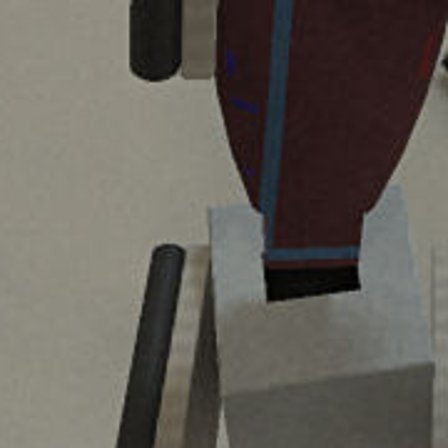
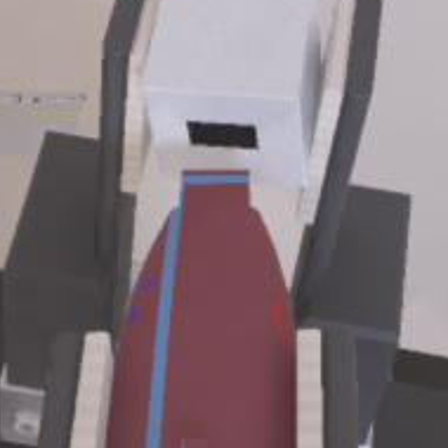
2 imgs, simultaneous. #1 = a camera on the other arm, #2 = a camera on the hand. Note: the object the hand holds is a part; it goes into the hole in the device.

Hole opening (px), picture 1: [310, 271]
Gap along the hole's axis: 5.4 mm
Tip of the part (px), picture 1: [309, 249]
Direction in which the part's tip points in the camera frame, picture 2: [0.00, -0.63, 0.78]
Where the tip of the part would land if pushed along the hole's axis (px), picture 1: [312, 285]
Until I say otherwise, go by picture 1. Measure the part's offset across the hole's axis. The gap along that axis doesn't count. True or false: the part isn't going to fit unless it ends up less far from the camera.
False
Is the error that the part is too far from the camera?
No
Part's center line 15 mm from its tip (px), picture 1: [322, 101]
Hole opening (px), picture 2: [222, 135]
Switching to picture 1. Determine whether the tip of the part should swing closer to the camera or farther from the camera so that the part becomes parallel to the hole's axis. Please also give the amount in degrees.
13° farther
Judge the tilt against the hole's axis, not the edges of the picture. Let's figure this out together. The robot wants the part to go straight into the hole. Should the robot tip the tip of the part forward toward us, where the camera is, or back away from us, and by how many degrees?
Back away from us, 13 degrees.
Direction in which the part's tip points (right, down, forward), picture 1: [-0.11, 0.86, 0.50]
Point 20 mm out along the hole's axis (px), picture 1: [299, 122]
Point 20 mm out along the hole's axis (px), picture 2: [194, 296]
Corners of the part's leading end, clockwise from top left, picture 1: [262, 231], [352, 229], [358, 267], [265, 270]
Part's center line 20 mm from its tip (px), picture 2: [208, 327]
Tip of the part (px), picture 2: [216, 183]
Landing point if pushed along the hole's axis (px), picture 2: [223, 142]
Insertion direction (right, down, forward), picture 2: [0.12, -0.78, 0.61]
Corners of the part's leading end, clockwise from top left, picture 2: [181, 169], [249, 168], [251, 196], [184, 197]
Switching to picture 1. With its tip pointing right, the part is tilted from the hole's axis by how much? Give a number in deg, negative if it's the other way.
-7
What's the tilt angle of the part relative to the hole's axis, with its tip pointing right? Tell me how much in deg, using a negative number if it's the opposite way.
-7
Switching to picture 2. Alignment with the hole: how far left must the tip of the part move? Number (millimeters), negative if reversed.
0.3
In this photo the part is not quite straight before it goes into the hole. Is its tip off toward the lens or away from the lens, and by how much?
Away from the lens, 14°
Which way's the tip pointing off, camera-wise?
Away from the camera.
